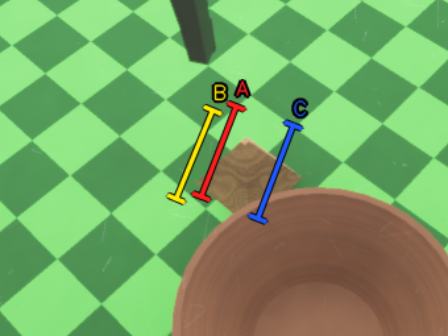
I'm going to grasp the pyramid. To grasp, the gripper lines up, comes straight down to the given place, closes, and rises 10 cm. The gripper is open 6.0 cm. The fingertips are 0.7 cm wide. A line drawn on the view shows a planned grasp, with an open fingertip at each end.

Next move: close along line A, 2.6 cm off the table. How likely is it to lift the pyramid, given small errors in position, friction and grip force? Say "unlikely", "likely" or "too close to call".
unlikely
